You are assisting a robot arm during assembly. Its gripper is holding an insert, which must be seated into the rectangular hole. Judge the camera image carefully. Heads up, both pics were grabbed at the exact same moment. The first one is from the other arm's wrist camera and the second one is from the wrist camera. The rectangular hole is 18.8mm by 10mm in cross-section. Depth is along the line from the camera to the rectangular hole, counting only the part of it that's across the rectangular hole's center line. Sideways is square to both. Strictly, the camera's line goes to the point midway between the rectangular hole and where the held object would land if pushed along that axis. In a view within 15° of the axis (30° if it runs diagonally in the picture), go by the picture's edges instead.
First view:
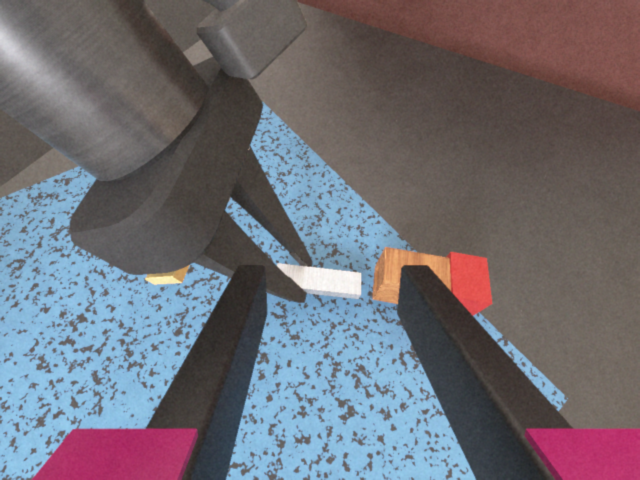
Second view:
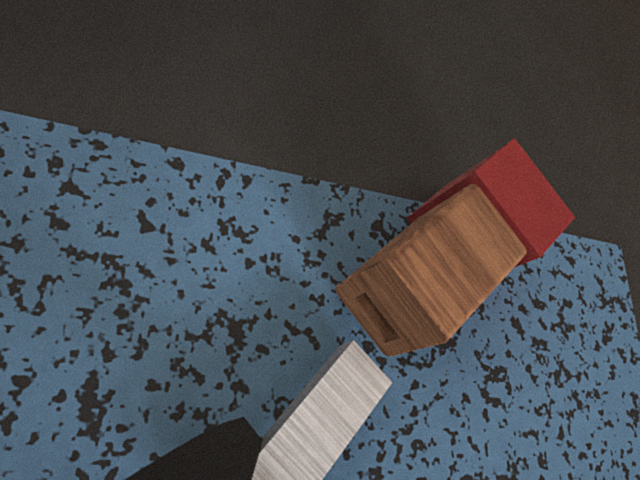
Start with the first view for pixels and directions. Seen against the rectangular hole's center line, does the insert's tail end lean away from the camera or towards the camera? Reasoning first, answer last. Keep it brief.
If it were straight, the insert would be seen about 83° from end-on
It's seen about 77° from end-on
Its tail end leans 83 - 77 = 6° towards the camera, so its leading end points away from the camera
Answer: Towards
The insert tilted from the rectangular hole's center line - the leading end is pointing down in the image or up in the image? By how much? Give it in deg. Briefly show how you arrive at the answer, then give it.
Leading end at [359, 286]
50 mm back along its center line: [297, 278]
If it were straight, that would be at [297, 274]
The difference has a component of 4.0 px down in the image
At about 1.27 px/mm, that's 4.0 / 1.27 = 3.1 mm
Its tail end leans asin(3.1 / 50) = 4° that way, so its leading end points up in the image
Answer: Up, 4 deg
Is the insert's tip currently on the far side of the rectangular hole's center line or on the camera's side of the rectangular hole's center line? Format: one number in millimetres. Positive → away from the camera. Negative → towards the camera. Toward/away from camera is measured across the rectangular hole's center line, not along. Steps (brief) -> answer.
The first view: leading end at [359, 286], rectangular hole at [376, 278]
The second view: leading end at [365, 363], rectangular hole at [375, 318]
Let g be the gap along the axis, d the offset away from the first view's camera, and s the offset downward in the first view
s ≈ 8.6 mm
In the first view it looks 11.9 mm out along the axis: 0.98 g + 0.17 d = 11.9
In the second view it looks 8.4 mm across the axis (down is positive): -0.59 d + 0.81 s = 8.4
Solving: g = 12.6 mm, d = -2.4 mm
Answer: -2.4
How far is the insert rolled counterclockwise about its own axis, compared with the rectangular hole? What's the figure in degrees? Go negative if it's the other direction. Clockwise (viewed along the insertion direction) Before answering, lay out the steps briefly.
Across its leading end, its midline runs from [359, 275] to [359, 296]
Matched to the rectangular hole, that would run from [359, 275] to [359, 296]
So it's rolled about 0°
Answer: 0
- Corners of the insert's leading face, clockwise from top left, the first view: [361, 273], [361, 294], [358, 299], [358, 277]
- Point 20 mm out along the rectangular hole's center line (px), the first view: [351, 273]
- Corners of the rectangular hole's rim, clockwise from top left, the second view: [351, 299], [365, 292], [400, 338], [385, 342]
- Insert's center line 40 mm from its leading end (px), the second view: [286, 465]
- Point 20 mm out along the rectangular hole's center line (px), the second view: [335, 356]
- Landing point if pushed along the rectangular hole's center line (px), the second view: [389, 339]
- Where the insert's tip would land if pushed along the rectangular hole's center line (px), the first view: [375, 288]
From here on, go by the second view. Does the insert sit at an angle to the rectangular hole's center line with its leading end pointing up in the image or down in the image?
Up
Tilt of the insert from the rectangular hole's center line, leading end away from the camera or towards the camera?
Away
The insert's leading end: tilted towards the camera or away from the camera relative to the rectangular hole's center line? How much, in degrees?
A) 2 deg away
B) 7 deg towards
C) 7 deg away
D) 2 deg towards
A
